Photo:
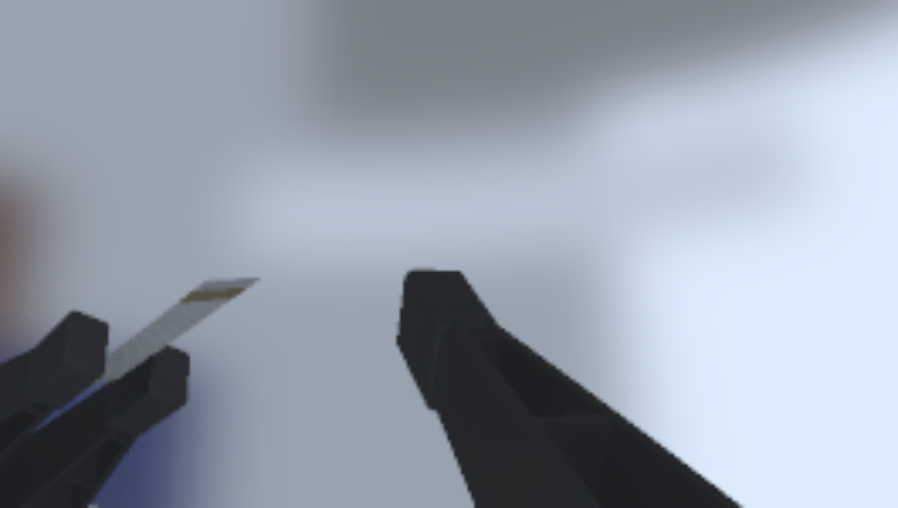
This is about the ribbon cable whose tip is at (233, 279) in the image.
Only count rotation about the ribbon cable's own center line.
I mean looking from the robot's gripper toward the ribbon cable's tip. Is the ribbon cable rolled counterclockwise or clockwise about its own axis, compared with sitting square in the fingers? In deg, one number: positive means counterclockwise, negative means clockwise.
-26
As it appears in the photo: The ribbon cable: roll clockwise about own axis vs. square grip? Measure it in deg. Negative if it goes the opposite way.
-26
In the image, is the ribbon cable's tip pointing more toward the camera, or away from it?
toward
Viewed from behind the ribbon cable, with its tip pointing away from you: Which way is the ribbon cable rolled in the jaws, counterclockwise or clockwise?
clockwise
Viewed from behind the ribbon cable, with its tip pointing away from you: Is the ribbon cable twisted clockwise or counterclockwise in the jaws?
clockwise
